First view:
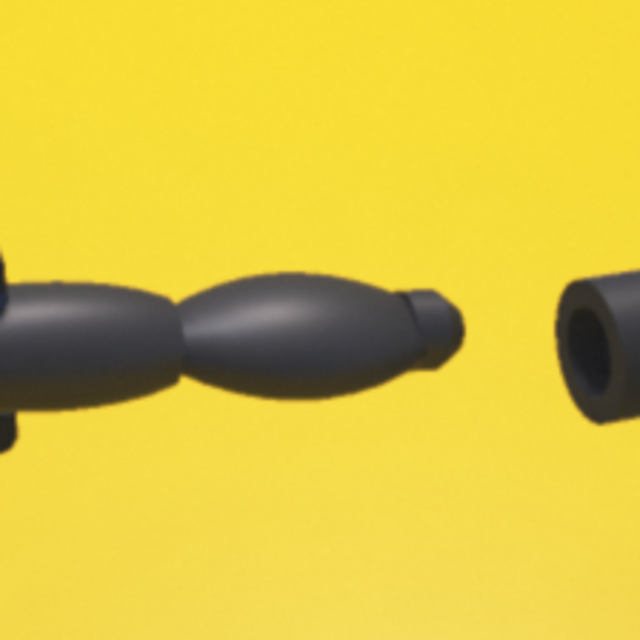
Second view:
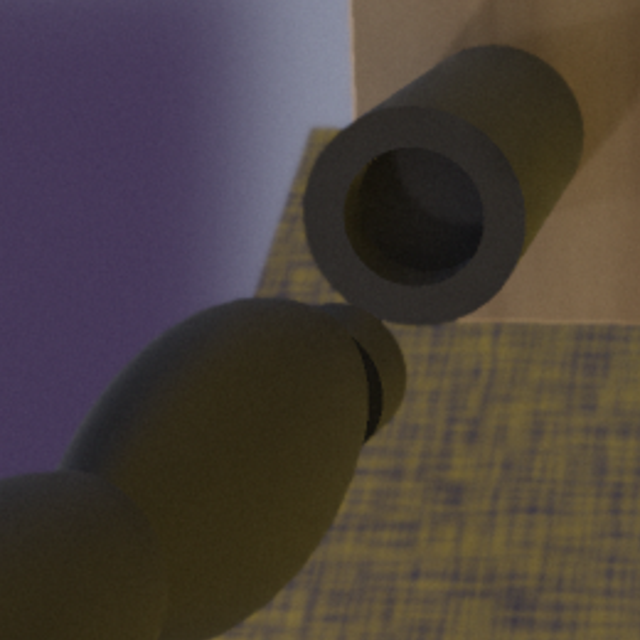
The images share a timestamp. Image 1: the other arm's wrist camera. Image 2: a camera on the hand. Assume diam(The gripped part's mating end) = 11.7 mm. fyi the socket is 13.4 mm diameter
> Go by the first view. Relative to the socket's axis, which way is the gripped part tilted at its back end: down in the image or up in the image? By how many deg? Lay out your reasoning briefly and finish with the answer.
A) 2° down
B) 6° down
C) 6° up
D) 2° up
Tip at [454, 328]
50 mm back along its center line: [121, 343]
If it were straight, that would be at [116, 382]
The difference has a component of 37.4 px up in the image
At about 7.48 px/mm, that's 37.4 / 7.48 = 5.0 mm
Its back end leans asin(5.0 / 50) = 6° that way, so its tip points down in the image
Answer: C
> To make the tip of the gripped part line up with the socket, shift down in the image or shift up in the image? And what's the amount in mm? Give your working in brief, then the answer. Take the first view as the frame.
Tip at [454, 328], socket at [588, 351]
Gap along the axis ≈ 17.8 mm
Pushed straight in, it lands at [565, 311]
Its miss has a component of 44.1 px up in the image
Scale that way ≈ 6.94 px/mm
Offset = 44.1 / 6.94 = 6.4 mm
Answer: Down, 6.4 mm
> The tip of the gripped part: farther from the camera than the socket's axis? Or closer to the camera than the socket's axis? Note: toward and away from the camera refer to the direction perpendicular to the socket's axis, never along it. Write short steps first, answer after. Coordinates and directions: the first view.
The first view: tip at [454, 328], socket at [588, 351]
The second view: tip at [355, 358], socket at [413, 217]
Let g be the gap along the axis, d the offset away from the first view's camera, and s the offset downward in the first view
s ≈ -6.4 mm
In the first view it looks 18.2 mm out along the axis: 0.9 g + 0.44 d + 0.01 s = 18.2
In the second view it looks 4.8 mm across the axis (right is positive): 1.0 d + 0.06 s = 4.8
Solving: g = 17.8 mm, d = 5.2 mm
Answer: Farther
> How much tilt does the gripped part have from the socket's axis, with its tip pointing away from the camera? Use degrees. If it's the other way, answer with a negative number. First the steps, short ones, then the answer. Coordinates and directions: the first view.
If it were straight, the gripped part would be seen about 67° from end-on
It's seen about 62° from end-on
Its back end leans 67 - 62 = 5° closer to the camera, so its tip points farther from the camera
Answer: 5
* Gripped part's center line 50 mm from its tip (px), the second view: [17, 625]
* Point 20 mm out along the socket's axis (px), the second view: [360, 272]
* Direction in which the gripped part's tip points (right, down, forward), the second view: [0.20, -0.16, 0.97]
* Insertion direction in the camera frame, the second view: [0.07, -0.16, 0.98]
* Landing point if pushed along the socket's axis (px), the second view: [403, 300]
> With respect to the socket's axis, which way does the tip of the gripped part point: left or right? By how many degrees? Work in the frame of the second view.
Right, 8°
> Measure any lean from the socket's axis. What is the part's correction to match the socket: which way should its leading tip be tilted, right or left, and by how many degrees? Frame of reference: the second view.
Left, 8 degrees
